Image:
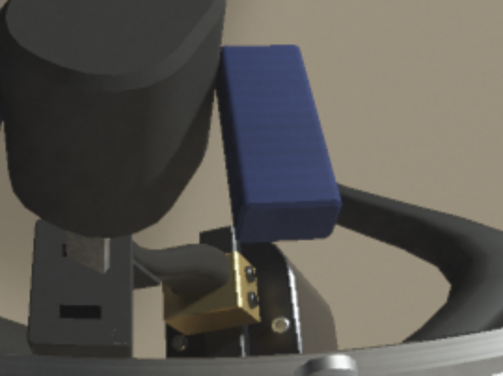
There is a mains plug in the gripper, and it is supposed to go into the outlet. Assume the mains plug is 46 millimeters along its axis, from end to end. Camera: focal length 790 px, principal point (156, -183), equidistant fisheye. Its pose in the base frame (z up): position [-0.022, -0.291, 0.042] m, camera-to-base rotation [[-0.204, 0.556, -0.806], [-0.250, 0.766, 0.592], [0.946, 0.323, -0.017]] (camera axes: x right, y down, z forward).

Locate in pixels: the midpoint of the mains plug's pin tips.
(108, 235)
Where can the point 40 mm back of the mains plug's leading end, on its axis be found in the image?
(113, 38)
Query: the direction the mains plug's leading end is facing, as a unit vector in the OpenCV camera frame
[-0.05, 0.92, 0.39]
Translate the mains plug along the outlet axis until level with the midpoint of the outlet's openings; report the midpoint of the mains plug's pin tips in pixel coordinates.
(112, 293)
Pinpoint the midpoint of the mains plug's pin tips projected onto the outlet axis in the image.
(72, 220)
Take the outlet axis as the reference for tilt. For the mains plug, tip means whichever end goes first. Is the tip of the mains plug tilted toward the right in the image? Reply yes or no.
no
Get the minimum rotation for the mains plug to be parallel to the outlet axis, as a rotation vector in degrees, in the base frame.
[-1, -3, 12]
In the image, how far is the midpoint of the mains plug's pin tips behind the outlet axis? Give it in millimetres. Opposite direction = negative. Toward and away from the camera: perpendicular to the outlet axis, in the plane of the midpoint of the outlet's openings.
-3
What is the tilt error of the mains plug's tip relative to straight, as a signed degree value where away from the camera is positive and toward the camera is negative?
-12°
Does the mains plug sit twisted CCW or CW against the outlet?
It sits twisted 28° CW.
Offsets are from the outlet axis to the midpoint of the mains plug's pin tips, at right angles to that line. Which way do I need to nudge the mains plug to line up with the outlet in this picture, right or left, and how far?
Left, 5 mm
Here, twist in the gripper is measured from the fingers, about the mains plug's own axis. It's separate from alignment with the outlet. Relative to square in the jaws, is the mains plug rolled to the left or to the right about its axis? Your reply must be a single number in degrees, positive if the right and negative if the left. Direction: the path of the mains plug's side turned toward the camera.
-28
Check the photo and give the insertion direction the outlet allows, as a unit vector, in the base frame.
[0.00, 0.97, 0.23]
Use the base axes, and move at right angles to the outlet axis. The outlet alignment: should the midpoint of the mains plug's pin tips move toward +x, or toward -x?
-x
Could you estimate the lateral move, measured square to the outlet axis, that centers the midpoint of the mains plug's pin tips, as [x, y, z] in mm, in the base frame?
[-1.2, 1.4, -5.9]
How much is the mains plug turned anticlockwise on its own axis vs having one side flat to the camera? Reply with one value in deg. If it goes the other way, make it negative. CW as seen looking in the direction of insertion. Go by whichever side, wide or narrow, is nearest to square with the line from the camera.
-28
